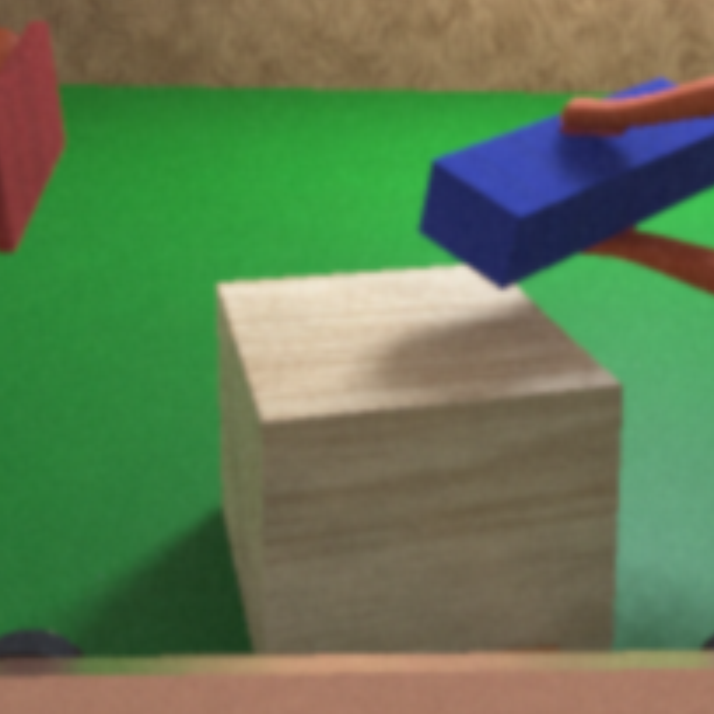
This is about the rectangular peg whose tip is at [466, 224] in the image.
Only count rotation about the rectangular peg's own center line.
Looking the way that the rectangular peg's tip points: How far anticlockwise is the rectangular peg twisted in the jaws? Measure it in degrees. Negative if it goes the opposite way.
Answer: 19
